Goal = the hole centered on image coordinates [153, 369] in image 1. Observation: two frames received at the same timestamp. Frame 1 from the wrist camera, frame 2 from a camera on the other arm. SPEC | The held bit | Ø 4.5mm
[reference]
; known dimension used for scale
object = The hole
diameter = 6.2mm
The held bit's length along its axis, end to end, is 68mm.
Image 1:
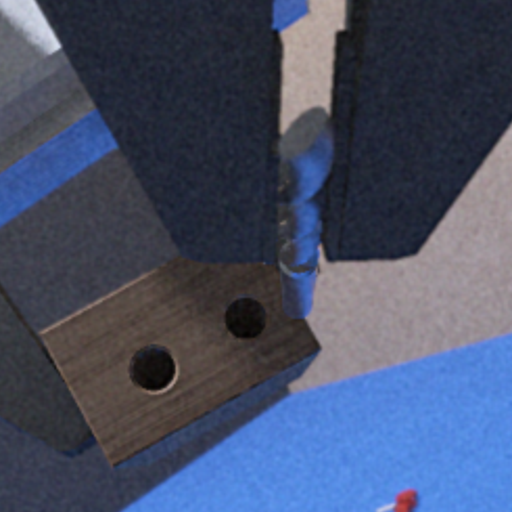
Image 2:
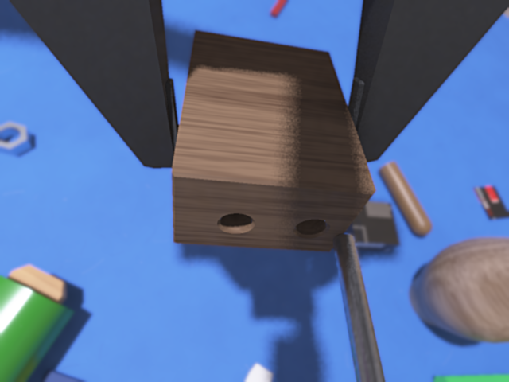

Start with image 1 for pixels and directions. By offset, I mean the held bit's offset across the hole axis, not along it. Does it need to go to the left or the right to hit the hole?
left
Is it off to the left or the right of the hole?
right
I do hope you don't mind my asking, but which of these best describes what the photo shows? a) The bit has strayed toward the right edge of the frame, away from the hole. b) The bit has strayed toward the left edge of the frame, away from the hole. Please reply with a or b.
a
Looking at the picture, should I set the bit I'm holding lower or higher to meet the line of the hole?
lower
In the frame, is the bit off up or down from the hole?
up
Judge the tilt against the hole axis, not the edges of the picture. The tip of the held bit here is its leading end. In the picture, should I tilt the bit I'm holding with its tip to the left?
Yes
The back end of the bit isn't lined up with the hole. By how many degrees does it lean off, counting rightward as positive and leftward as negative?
-3°
